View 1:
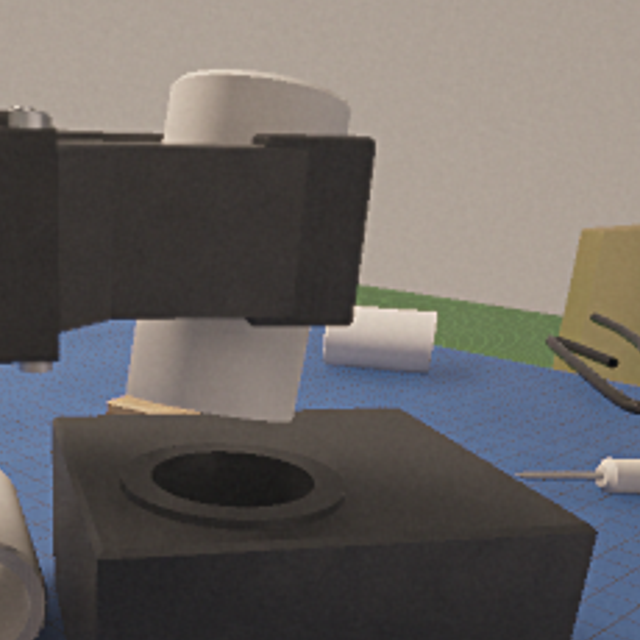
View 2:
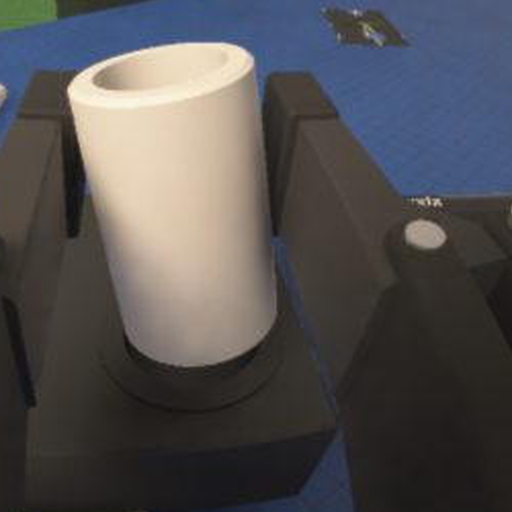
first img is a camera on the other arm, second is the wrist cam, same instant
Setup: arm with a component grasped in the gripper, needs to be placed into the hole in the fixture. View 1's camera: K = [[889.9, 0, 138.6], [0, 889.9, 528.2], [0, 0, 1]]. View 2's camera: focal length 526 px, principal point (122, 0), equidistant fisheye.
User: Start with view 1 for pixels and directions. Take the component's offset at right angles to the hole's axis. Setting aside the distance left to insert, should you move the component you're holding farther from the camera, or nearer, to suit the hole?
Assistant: Farther

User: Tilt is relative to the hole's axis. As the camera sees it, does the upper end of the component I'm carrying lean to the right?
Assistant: Yes

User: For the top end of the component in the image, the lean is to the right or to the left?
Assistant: right

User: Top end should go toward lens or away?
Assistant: toward

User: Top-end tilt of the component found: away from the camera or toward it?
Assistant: The top end is tilted 10.5° away from the camera.

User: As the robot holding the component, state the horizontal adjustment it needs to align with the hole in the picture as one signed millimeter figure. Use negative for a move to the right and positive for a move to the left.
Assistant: -4.9 mm

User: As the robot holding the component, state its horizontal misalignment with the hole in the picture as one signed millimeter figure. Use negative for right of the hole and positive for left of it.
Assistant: +4.9 mm
